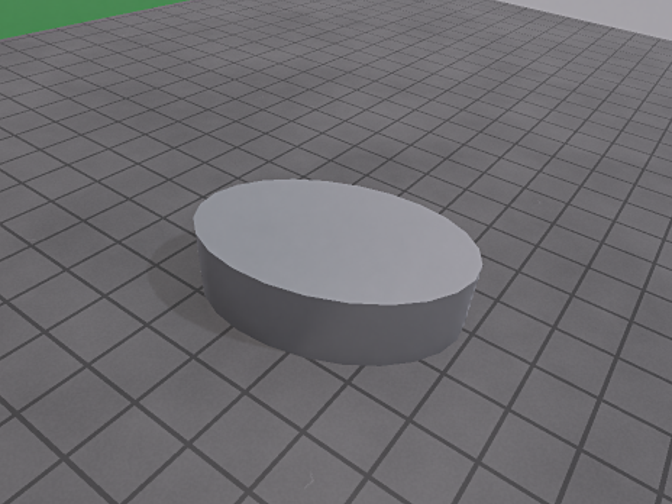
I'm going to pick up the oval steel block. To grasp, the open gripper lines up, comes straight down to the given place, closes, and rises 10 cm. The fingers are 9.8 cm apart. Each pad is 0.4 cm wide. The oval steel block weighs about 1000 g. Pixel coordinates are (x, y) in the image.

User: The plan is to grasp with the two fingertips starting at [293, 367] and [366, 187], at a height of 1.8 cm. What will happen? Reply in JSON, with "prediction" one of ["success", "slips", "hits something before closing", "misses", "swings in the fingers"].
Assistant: {"prediction": "success"}
